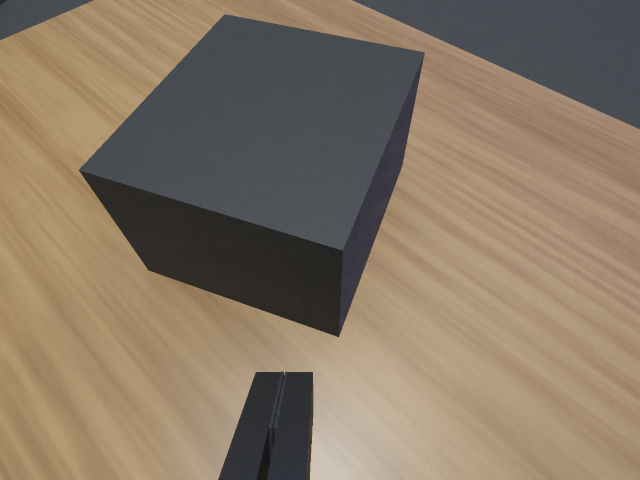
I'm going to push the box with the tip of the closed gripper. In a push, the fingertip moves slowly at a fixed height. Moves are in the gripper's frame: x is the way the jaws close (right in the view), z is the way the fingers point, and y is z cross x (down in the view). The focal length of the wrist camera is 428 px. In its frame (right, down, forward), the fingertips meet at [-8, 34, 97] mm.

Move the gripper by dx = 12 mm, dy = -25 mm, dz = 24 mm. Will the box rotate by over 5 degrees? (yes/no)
yes

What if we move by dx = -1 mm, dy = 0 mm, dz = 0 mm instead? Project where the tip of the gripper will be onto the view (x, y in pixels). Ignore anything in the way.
[281, 390]
